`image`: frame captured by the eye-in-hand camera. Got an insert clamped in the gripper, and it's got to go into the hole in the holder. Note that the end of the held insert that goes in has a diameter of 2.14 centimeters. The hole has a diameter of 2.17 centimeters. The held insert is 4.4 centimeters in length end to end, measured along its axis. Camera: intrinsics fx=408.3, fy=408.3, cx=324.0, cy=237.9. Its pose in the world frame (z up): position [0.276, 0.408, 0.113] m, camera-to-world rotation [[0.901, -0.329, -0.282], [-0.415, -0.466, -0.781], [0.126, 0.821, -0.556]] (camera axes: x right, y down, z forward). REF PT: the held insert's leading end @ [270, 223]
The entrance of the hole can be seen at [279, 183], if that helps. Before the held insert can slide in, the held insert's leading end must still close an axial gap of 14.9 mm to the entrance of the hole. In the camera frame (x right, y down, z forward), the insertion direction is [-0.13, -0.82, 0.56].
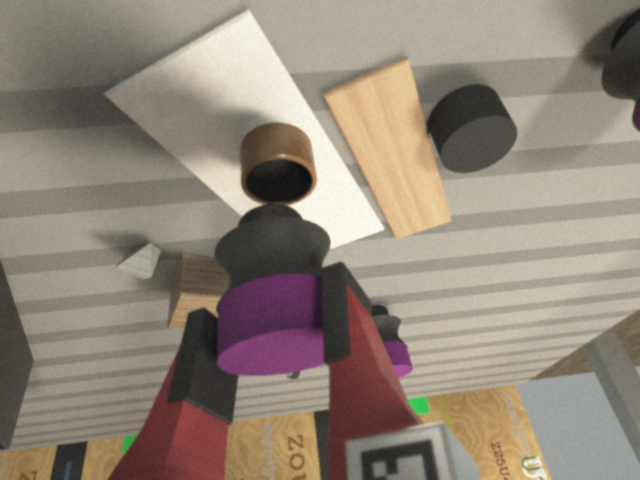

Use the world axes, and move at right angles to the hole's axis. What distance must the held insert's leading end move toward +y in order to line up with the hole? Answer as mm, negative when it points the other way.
+0.3
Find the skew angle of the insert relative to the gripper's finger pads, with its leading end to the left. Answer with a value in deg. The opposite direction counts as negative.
+2.8
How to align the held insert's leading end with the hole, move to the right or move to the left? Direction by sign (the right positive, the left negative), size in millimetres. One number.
+3.9
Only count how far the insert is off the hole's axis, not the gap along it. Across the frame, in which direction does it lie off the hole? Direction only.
left
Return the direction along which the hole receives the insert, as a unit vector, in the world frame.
[0.00, 0.00, -1.00]
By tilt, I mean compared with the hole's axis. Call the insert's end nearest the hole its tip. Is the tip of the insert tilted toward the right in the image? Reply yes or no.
no
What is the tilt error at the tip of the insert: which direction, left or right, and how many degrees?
Left, 2.7°
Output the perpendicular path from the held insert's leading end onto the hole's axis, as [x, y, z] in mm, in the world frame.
[4.6, 0.3, 0.0]
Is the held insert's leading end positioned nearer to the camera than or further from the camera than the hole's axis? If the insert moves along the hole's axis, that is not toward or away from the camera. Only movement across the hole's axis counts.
further
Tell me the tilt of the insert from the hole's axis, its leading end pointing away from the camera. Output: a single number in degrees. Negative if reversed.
-1.0
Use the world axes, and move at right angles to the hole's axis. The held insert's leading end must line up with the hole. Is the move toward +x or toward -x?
+x
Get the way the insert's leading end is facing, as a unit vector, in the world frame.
[-0.03, 0.04, -1.00]
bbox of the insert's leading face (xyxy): [239, 203, 301, 240]
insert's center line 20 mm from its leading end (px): [277, 277]
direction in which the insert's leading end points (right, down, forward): [-0.17, -0.83, 0.54]
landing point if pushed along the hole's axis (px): [268, 188]
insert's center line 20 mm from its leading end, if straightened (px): [274, 277]
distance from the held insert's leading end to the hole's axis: 4.6 mm
